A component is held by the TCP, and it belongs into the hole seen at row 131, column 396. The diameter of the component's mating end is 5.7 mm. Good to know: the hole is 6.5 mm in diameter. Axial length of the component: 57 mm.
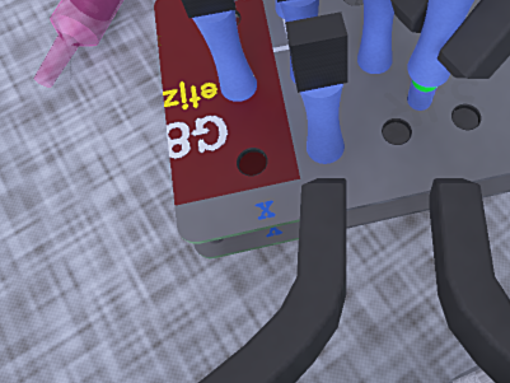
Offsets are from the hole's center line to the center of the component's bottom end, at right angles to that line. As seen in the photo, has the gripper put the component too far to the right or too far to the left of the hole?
It has put it too far to the right.
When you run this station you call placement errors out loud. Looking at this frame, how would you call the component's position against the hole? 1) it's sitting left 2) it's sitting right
2
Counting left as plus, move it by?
3.4 mm
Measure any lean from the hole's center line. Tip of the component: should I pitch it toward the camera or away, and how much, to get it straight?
Toward, 2°
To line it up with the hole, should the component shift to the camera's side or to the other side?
the camera's side
